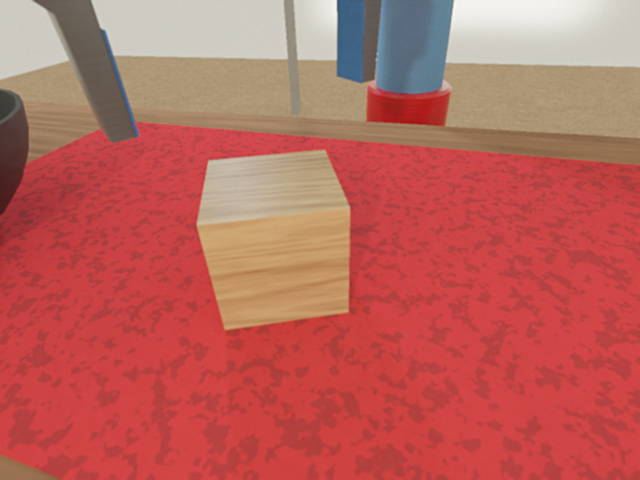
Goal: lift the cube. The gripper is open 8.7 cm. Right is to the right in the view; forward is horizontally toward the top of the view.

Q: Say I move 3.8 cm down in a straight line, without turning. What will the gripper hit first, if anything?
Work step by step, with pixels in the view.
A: Path of the gripper's tip: [256, 101] to [268, 192]
Height above the table: 9.1 cm to 5.3 cm
Nothing is in the way.
Answer: Nothing
